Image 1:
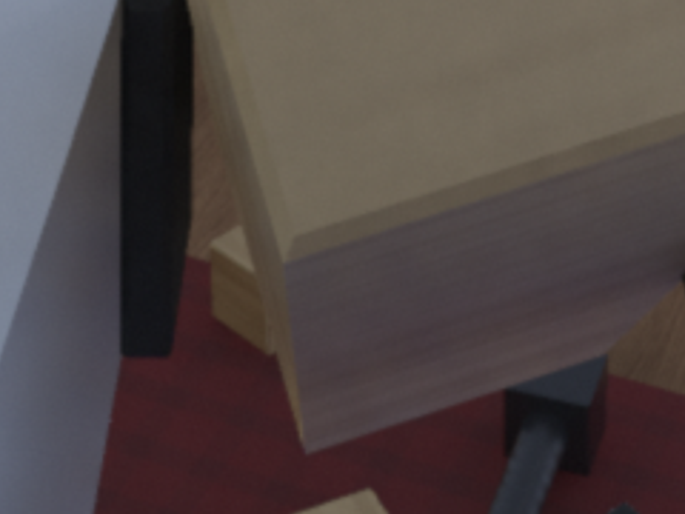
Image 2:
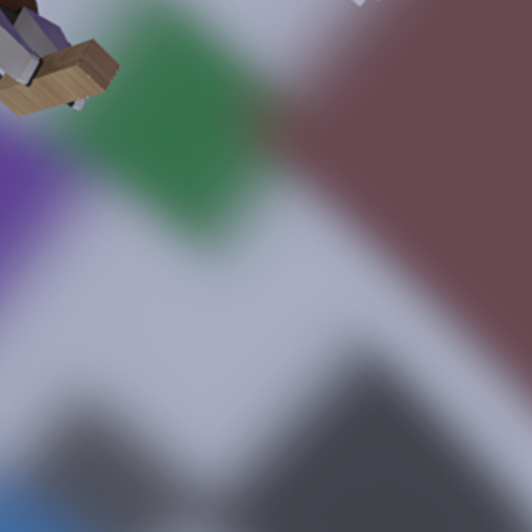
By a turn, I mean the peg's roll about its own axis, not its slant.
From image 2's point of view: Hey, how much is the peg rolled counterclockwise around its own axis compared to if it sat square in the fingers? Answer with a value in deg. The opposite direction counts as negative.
-18.3

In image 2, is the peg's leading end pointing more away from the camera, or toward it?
toward

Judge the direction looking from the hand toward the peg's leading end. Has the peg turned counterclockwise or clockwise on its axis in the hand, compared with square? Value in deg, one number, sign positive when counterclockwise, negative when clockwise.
18.3

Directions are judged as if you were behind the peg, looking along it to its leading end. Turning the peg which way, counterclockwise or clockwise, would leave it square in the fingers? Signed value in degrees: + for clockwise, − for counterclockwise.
18.3
